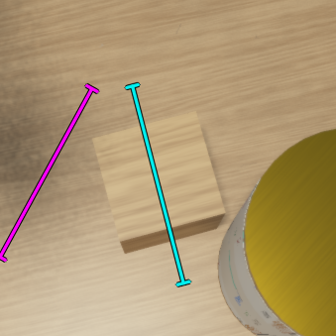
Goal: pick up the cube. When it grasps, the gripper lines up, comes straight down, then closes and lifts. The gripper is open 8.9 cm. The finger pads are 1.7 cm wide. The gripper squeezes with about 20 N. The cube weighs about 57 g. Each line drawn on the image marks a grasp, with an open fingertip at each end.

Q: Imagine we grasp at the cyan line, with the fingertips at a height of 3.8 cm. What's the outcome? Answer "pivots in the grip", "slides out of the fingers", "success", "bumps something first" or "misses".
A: success
